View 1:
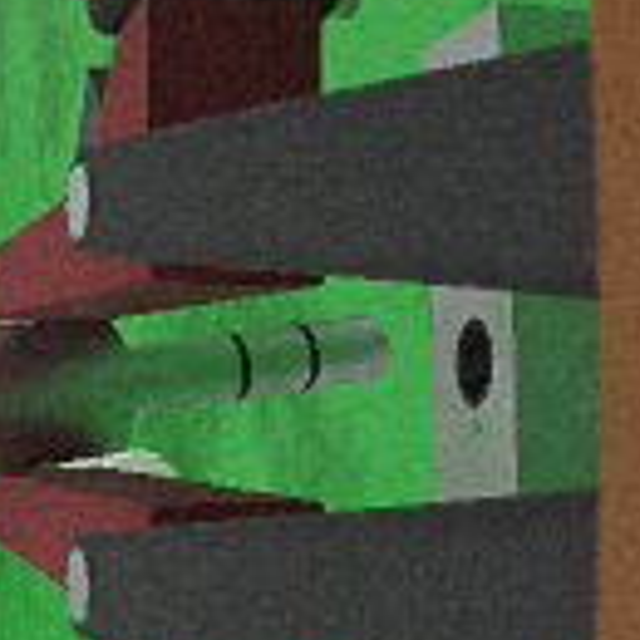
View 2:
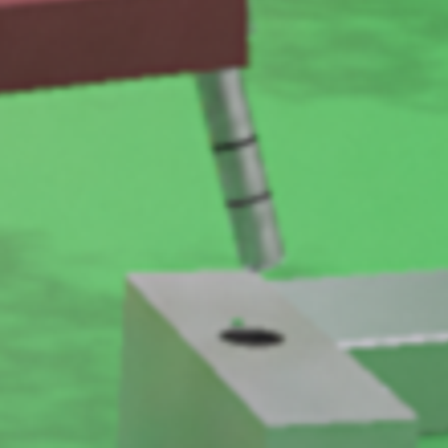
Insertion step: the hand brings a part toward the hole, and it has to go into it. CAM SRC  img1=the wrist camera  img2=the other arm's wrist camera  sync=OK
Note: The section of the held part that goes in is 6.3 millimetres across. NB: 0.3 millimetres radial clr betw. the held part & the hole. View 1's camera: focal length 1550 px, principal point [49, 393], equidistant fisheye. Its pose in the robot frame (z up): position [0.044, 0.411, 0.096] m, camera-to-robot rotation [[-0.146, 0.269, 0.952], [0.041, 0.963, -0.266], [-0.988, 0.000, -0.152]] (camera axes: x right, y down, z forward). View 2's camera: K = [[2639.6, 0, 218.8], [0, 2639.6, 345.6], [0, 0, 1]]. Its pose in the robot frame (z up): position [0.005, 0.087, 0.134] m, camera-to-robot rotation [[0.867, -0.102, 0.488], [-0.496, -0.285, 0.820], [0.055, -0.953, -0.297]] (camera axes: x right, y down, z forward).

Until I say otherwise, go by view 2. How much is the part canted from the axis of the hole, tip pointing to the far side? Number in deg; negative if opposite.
-3.0
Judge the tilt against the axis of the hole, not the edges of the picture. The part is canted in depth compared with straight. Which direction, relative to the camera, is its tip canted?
Toward the camera
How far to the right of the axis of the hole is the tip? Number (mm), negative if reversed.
1
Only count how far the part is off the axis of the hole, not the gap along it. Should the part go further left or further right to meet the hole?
left
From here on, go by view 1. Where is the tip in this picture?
[377, 345]
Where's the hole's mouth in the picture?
[474, 362]
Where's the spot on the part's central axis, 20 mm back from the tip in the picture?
[200, 370]
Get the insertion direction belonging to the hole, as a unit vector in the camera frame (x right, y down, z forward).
[0.99, 0.00, 0.15]
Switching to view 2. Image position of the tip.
[264, 267]
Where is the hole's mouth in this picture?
[252, 337]
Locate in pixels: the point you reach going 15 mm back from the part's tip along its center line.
[237, 156]
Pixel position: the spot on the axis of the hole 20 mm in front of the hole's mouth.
[261, 190]
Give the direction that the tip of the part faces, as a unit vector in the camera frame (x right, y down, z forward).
[0.24, 0.94, 0.23]
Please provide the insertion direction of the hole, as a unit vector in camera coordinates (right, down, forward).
[-0.06, 0.95, 0.30]
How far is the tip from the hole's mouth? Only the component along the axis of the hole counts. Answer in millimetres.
10 mm
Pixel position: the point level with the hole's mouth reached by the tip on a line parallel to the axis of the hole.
[260, 341]
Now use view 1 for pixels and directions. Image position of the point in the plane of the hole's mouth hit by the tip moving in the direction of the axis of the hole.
[471, 346]
